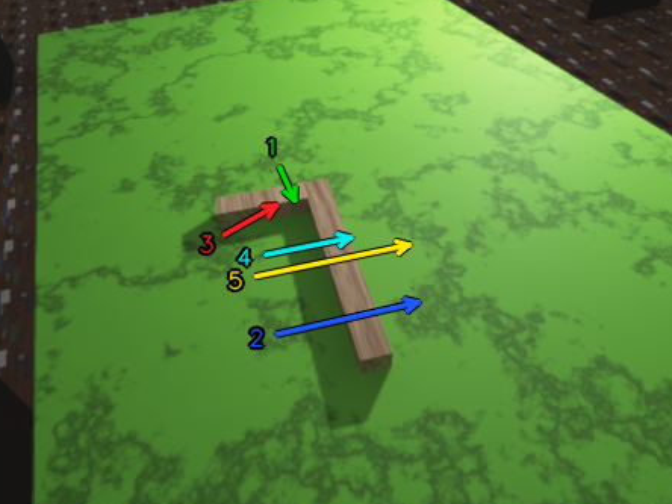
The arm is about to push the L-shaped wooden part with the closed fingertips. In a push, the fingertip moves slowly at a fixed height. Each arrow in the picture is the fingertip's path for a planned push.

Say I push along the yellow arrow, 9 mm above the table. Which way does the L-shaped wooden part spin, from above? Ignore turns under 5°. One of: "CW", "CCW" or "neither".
CCW
